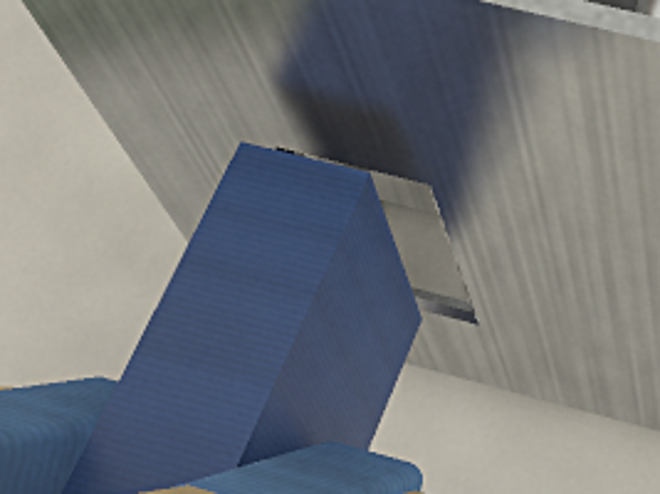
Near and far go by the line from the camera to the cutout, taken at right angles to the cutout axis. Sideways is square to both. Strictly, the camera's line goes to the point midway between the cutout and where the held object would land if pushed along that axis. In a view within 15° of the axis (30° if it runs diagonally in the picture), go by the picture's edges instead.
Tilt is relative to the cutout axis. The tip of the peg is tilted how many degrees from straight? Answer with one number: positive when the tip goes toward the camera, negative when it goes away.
-2.7°
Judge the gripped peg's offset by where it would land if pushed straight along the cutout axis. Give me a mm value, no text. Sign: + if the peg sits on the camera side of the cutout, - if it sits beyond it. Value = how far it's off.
5.2
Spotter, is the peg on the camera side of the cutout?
Yes
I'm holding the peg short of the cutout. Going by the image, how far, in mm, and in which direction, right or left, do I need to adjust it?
3.4 mm, right
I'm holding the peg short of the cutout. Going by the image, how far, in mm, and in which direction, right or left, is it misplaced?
3.4 mm, left
